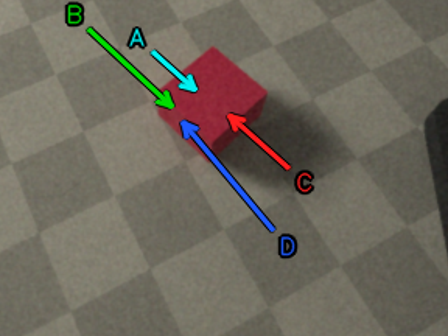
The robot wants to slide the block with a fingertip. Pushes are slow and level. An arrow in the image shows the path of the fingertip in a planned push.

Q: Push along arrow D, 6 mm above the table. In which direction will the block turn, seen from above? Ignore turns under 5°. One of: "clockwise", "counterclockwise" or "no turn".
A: clockwise
